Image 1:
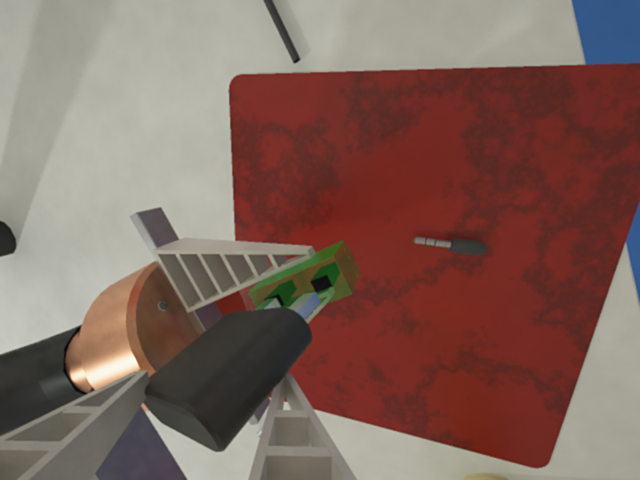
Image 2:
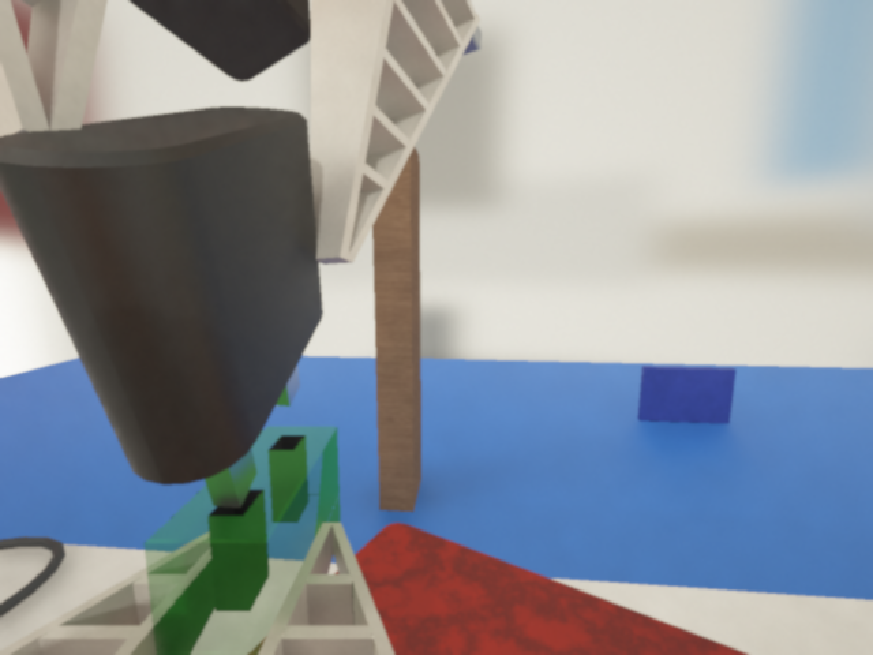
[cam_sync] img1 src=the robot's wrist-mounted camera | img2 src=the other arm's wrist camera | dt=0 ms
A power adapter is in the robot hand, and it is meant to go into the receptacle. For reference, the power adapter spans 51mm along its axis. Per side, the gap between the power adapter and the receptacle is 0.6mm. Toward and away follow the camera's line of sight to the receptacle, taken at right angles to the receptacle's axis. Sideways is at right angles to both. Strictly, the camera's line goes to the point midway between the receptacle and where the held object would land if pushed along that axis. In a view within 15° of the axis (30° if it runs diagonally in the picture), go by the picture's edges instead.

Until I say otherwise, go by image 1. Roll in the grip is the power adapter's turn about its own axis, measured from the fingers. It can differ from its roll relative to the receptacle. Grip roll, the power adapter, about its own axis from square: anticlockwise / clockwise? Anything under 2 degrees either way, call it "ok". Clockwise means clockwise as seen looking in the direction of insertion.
Anticlockwise

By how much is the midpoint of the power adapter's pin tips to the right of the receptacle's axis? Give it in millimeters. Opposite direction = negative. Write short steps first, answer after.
Tip at [292, 299], receptacle at [297, 293]
Gap along the axis ≈ 5.7 mm
Pushed straight in, it lands at [297, 293]
Its miss has a component of 0.1 px to the left
Scale that way ≈ 2.57 px/mm
Offset = 0.1 / 2.57 = 0.0 mm
Answer: 0.0

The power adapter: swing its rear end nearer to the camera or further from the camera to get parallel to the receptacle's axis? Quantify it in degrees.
Nearer, 23 degrees

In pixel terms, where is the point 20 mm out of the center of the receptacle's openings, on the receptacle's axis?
[277, 318]

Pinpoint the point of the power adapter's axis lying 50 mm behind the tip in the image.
[174, 414]

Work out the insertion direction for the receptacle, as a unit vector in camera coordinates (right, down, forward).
[0.25, -0.26, 0.93]

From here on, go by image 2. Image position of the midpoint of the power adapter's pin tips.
[264, 437]

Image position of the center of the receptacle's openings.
[266, 467]

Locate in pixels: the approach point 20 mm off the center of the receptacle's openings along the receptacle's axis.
[259, 359]

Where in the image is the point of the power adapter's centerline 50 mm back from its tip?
[200, 128]

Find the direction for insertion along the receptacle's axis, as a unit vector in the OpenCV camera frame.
[0.00, 0.99, 0.14]

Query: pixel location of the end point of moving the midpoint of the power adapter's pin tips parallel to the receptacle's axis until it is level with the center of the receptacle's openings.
[266, 467]

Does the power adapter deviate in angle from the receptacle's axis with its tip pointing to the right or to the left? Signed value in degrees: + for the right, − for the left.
+5

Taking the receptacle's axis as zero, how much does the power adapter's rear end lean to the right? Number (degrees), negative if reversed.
-5
